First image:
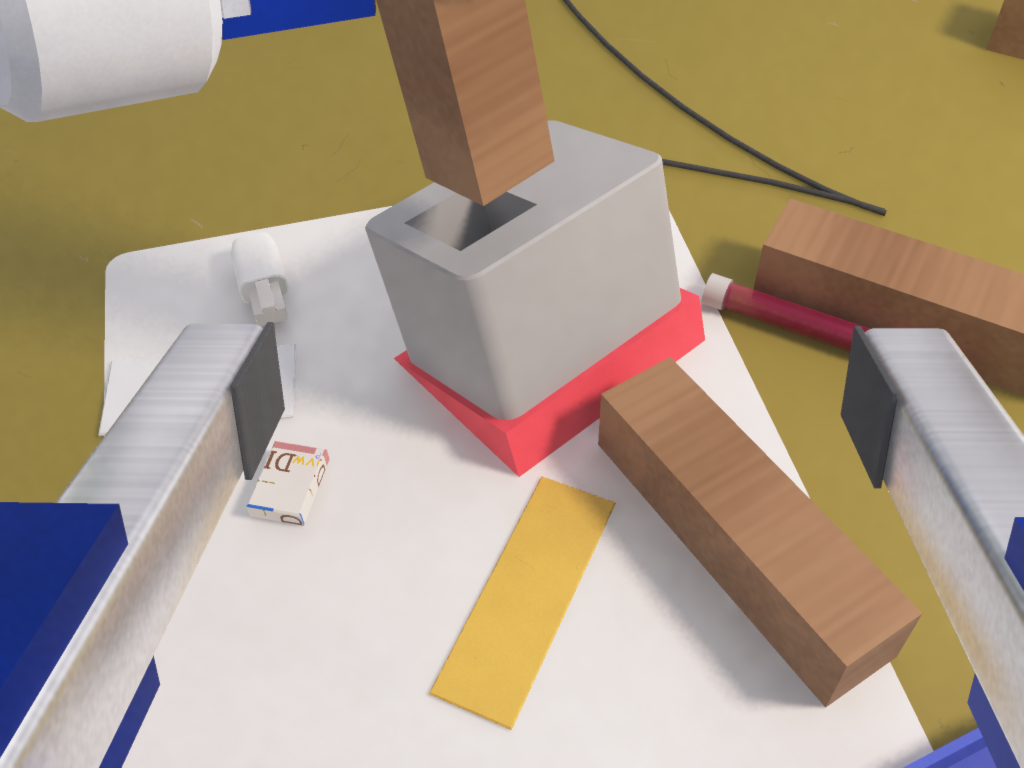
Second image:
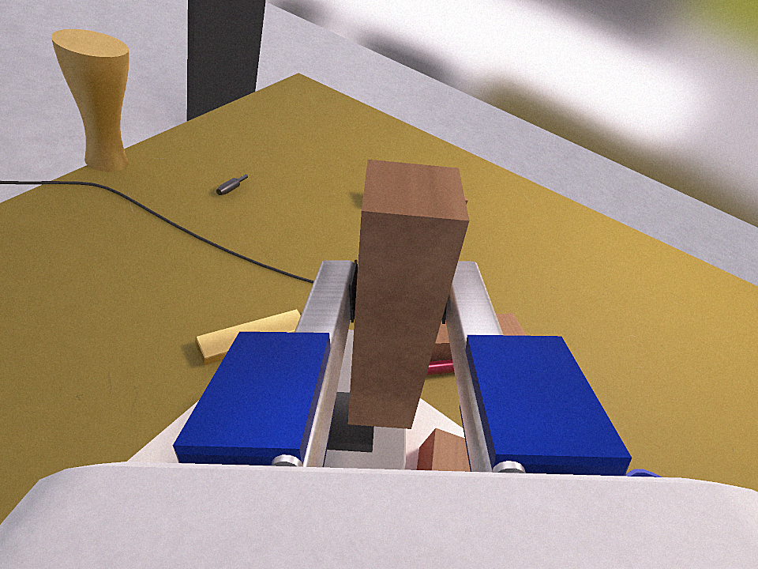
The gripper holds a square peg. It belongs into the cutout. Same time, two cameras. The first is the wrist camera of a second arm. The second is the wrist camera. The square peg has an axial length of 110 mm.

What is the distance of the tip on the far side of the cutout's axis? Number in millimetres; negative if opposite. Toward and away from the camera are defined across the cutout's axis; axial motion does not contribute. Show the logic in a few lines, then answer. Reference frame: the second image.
The second image: tip at x=380, y=398, cutout at x=342, y=419
The first image: tip at x=489, y=169, cutout at x=469, y=213
Let g be the gap along the axis, d the offset away from the second image's camera, and s the offset to the right in the second image
s ≈ 18.2 mm
In the second image it looks 7.7 mm out along the axis: 0.5 g + 0.86 d - 0.07 s = 7.7
In the first image it looks 11.0 mm out along the axis: 0.88 g + 0.27 d - 0.39 s = 11.0
Solving: g = 21.1 mm, d = -1.9 mm
So: -1.9
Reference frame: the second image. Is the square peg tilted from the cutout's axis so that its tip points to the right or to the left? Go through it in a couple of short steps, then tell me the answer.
Tip at x=380, y=398
50 mm back along its center line: x=392, y=328
If it were straight, that would be at x=384, y=325
The difference has a component of 7.3 px to the right
At about 2.63 px/mm, that's 7.3 / 2.63 = 2.8 mm
Its rear end leans asin(2.8 / 50) = 3° that way, so its tip points to the left
So: Left
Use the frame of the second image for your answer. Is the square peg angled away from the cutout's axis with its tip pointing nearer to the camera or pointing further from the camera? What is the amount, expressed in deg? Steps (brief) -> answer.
Tip at x=380, y=398
50 mm back along its center line: x=392, y=328
If it were straight, that would be at x=384, y=325
The difference has a component of 2.2 px nearer to the camera
At about 1.98 px/mm, that's 2.2 / 1.98 = 1.1 mm
Its rear end leans asin(1.1 / 50) = 1° that way, so its tip points further from the camera
So: 1 degree further
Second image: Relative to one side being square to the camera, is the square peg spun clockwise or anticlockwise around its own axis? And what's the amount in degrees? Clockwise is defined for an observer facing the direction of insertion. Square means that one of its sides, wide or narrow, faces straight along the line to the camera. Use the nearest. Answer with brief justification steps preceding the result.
Across its tip, its midline runs from x=350, y=396 to x=410, y=400
Square to the camera, that would run from x=351, y=393 to x=410, y=403
So it's rolled about 6° anticlockwise
So: 6 degrees anticlockwise
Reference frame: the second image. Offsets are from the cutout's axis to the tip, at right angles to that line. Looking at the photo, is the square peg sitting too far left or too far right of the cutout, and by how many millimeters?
Too far right, 18.2 mm
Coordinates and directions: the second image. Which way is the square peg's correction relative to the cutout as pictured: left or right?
Left
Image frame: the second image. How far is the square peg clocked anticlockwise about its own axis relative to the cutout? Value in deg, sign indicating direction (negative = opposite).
1
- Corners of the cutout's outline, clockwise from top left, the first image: x=403, y=223, x=478, y=179, x=537, y=204, x=460, y=251
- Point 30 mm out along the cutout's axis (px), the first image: x=446, y=128
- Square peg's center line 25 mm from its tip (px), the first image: x=471, y=93
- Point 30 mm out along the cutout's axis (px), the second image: x=340, y=384
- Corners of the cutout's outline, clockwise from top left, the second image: x=316, y=390, x=376, y=394, x=372, y=452, x=305, y=448
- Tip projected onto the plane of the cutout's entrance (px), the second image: x=379, y=422
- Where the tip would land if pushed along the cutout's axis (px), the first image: x=504, y=229
